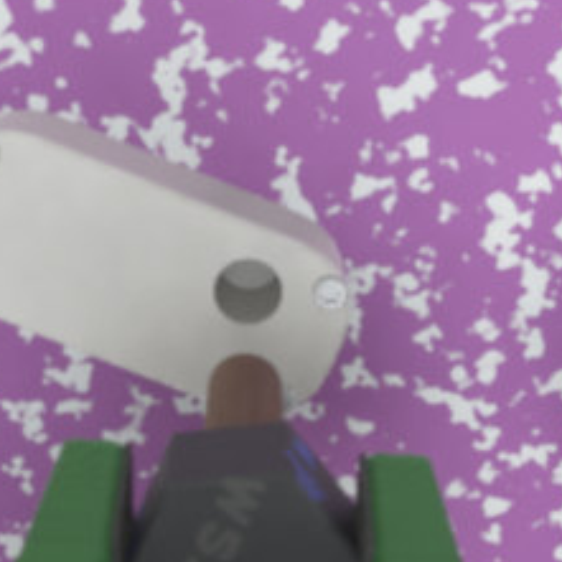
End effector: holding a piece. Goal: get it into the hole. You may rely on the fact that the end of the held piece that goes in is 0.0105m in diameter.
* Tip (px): [244, 388]
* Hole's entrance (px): [248, 291]
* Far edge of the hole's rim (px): [246, 324]
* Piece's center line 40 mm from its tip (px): [242, 522]
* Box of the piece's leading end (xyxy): [207, 353, 282, 422]
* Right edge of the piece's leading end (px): [282, 389]
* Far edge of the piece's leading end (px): [243, 422]
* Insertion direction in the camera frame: [0.07, -0.30, 0.95]
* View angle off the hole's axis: 18 degrees
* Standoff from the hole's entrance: 30.4 mm
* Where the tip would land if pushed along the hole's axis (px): [248, 318]
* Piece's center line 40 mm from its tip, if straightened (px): [239, 522]
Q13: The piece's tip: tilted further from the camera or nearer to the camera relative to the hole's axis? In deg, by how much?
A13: 0 degrees
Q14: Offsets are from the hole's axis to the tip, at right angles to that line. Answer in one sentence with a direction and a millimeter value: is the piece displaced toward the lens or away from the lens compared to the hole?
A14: It is displaced 4.5 mm away from the lens.
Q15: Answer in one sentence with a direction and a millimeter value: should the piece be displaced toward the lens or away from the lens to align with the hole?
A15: It should be displaced 4.5 mm toward the lens.
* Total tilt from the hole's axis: 1 degree
